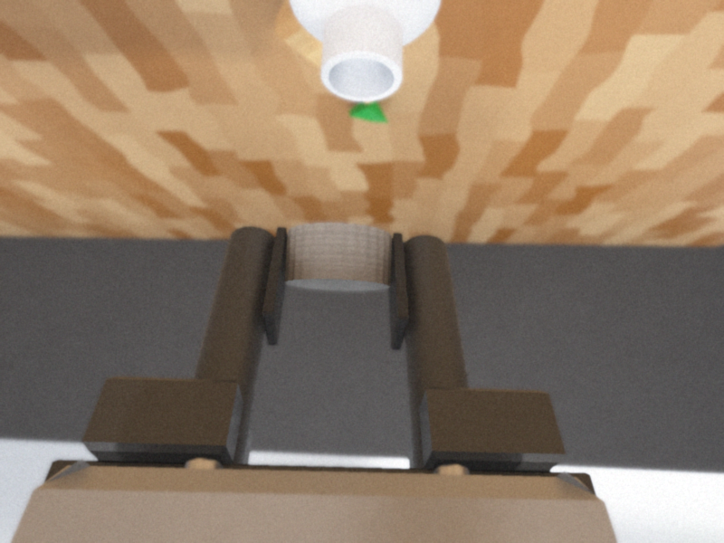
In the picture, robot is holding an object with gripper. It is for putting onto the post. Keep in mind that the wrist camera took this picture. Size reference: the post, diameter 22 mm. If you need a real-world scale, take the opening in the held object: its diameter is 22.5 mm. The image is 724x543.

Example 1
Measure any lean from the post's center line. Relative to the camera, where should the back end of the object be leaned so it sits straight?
Toward the camera
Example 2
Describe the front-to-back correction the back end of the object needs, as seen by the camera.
Leaning toward the camera
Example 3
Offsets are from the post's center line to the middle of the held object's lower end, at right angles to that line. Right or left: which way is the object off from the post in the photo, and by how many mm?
Left, 4 mm
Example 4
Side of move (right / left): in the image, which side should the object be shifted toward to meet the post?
Right
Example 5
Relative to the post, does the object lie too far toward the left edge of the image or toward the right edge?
It lies too far toward the left edge.
